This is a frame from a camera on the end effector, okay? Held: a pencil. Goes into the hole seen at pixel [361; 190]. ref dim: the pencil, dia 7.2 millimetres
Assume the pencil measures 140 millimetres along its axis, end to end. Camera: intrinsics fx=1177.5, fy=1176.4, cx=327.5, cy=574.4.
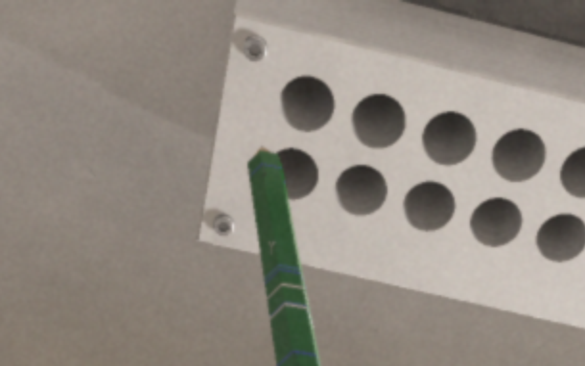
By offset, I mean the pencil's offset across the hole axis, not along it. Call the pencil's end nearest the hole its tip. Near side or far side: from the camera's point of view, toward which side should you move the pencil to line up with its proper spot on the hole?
Far side

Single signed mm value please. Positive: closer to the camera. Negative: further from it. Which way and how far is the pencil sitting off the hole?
11.4

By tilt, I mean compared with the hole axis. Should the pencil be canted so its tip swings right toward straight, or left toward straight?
Right

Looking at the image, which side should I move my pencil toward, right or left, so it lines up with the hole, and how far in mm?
Right, 21.6 mm
